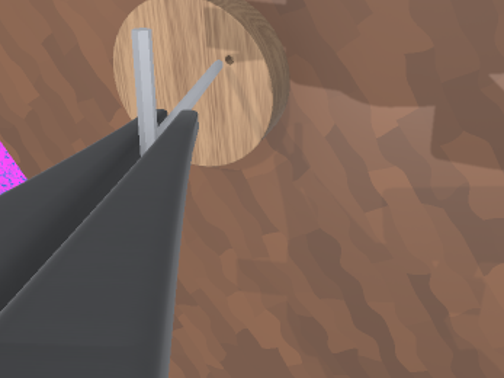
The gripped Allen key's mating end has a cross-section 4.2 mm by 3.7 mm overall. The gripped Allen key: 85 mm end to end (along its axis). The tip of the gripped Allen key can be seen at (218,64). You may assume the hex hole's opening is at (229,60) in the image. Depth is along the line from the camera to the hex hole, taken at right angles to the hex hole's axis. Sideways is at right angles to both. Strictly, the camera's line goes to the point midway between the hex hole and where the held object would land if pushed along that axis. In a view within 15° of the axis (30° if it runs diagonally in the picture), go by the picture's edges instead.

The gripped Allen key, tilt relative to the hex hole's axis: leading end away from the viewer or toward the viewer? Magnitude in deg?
away, 17°
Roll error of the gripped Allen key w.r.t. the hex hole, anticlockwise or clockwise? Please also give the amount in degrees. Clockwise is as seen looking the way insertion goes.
Unclear from this view: probably between 41° clockwise and 2° anticlockwise. A closer look or another angle would help.
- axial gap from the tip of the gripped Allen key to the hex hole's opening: 8.3 mm
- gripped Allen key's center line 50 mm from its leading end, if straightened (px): (141,109)
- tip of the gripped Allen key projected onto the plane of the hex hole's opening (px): (228,58)
